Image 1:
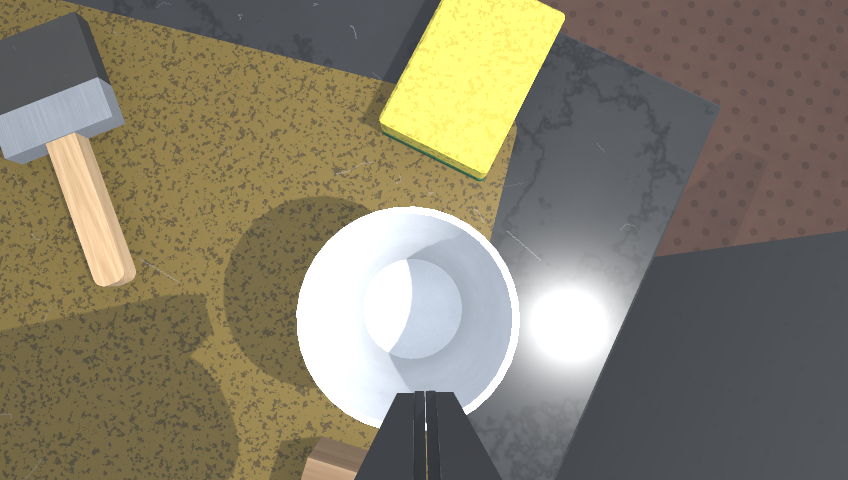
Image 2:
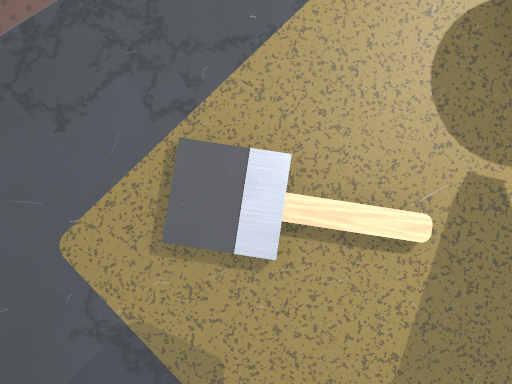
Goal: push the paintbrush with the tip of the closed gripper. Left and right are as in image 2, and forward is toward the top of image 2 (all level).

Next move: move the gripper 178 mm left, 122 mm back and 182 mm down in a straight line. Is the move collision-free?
No.
